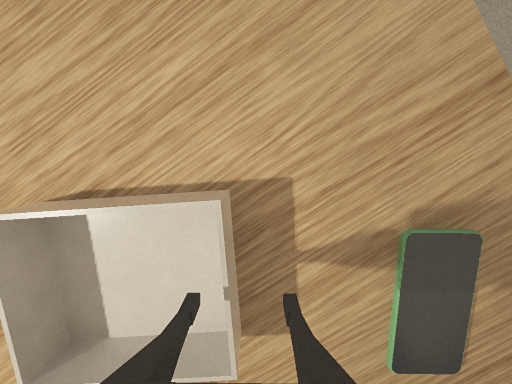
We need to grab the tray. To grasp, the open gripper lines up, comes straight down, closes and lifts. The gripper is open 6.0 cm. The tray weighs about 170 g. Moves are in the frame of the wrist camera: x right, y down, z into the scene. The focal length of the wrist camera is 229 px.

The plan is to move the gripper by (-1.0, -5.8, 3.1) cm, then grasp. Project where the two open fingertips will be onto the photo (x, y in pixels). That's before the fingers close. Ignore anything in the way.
(198, 214) and (267, 215)

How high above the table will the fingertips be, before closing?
1.4 cm

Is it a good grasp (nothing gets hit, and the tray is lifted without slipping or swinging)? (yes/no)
yes
